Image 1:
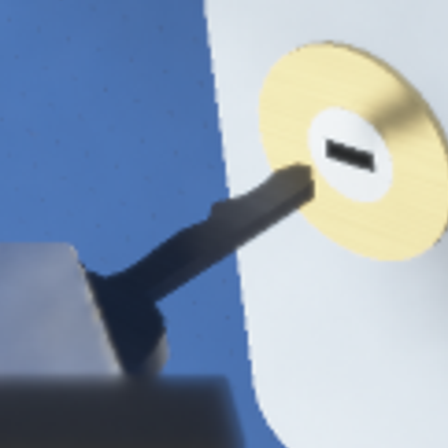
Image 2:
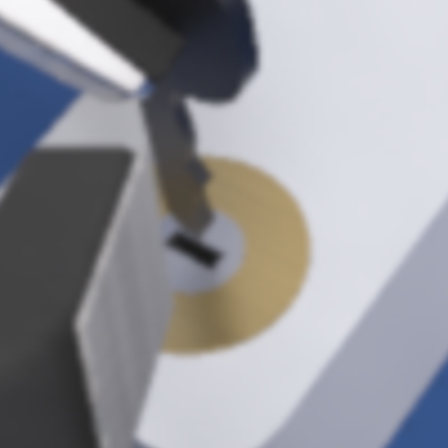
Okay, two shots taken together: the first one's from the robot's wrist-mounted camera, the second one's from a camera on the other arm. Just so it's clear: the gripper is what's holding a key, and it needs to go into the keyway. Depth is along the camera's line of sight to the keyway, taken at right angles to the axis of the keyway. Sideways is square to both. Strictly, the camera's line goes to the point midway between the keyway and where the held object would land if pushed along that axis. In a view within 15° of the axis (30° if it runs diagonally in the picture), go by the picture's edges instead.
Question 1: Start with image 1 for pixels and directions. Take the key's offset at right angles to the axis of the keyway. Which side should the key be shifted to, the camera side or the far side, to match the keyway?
The camera side, 1.2 mm.
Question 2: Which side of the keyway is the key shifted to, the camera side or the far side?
The far side, 1.2 mm.
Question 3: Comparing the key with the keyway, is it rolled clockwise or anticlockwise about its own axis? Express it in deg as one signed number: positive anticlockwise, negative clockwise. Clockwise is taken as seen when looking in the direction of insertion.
0
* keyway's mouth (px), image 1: (350, 155)
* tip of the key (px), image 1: (306, 172)
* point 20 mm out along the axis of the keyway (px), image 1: (243, 227)
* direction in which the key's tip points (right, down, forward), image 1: [0.75, -0.44, 0.50]
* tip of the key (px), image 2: (198, 229)
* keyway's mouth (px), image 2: (194, 249)
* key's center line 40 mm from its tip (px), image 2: (151, 31)
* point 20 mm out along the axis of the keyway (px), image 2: (174, 159)
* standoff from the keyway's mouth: 6.4 mm
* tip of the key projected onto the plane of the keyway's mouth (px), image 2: (204, 256)
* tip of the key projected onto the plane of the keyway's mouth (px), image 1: (339, 150)
